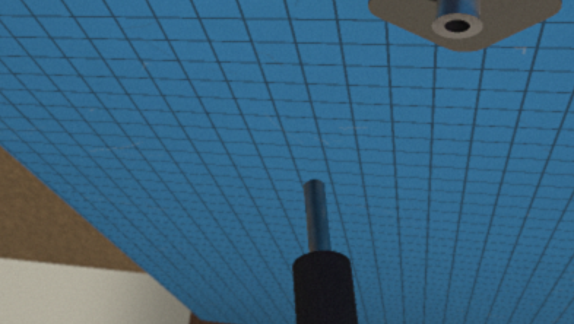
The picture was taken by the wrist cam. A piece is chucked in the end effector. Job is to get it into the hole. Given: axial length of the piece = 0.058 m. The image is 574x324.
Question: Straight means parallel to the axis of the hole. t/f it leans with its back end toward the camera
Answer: true
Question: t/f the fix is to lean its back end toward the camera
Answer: false
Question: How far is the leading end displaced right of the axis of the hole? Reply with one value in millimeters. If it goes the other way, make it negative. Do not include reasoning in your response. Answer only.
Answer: -24
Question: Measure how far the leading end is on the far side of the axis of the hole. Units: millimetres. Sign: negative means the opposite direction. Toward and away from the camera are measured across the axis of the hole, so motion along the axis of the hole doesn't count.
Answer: +7
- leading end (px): [313, 183]
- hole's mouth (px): [457, 26]
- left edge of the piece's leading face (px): [306, 183]
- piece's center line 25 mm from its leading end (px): [324, 301]
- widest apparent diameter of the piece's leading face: 15 px
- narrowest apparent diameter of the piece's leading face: 9 px
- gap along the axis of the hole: 31 mm
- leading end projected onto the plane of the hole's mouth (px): [330, 39]
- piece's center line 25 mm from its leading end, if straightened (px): [298, 314]
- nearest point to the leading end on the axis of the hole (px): [449, 181]
